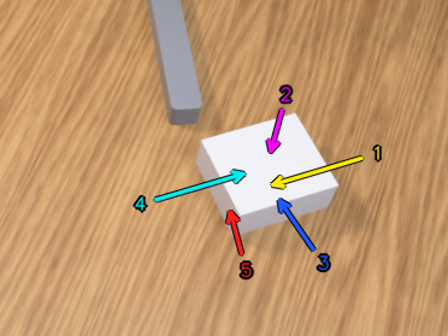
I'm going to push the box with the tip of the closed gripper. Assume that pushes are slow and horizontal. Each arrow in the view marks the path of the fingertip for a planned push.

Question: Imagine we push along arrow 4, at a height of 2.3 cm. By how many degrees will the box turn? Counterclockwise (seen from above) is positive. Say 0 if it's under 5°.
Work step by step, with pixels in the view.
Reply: The push goes from [156, 199] to [243, 173].
In the view, it goes mostly right.
The center of mass is at [264, 173]. Projected to the push's height, it's at [267, 166].
The push's line passes through the center of mass.
Pushing right, through the center of mass, slides it with almost no turn.
Answer: 0
